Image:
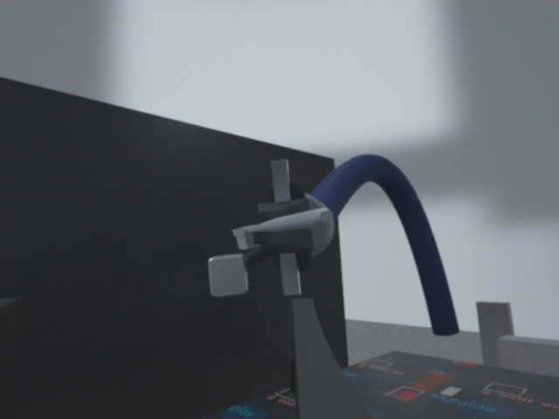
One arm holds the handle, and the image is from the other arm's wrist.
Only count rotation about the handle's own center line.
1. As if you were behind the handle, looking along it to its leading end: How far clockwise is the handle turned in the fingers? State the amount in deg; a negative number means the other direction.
9
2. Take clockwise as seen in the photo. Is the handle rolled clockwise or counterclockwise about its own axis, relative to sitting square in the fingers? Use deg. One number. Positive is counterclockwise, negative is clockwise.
9
